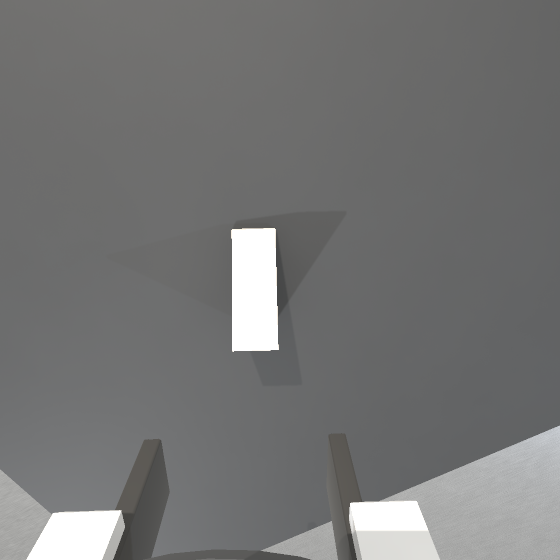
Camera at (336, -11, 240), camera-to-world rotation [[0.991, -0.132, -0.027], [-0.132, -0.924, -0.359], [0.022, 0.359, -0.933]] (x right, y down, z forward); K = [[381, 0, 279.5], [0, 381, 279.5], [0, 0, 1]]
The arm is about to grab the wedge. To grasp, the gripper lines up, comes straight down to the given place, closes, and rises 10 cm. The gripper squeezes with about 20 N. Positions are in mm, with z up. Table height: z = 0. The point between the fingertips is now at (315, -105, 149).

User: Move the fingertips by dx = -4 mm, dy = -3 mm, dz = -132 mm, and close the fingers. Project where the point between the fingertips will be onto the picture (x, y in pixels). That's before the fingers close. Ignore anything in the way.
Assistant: (253, 299)

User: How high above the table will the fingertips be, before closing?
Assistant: 17 mm

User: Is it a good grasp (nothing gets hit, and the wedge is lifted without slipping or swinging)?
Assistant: Yes.

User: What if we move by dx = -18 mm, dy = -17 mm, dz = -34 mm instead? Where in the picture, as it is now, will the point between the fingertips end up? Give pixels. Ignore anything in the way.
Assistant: (214, 431)

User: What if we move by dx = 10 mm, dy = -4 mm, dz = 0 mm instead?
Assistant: (280, 468)

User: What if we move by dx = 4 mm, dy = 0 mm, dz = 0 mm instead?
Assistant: (259, 460)
